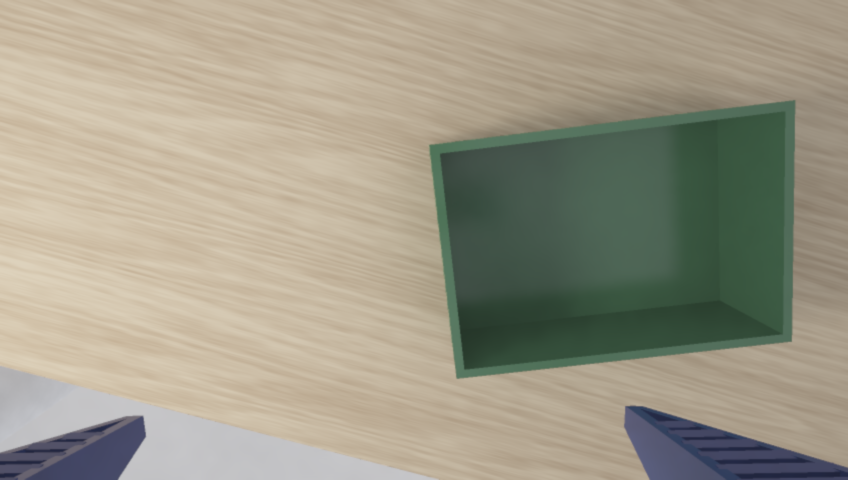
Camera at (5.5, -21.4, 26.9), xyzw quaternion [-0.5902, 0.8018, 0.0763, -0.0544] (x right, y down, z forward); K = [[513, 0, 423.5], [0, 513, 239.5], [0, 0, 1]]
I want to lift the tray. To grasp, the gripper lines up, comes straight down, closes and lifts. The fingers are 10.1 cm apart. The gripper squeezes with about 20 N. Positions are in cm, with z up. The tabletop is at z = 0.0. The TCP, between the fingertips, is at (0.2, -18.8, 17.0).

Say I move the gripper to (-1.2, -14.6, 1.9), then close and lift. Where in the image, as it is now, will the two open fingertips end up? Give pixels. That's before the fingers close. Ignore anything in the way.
(238, 311) and (436, 307)

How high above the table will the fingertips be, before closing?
1.9 cm

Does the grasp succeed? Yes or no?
No

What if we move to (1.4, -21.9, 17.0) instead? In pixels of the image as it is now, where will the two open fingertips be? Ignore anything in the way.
(262, 336) and (760, 325)

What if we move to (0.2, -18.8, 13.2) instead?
(217, 353) and (573, 345)
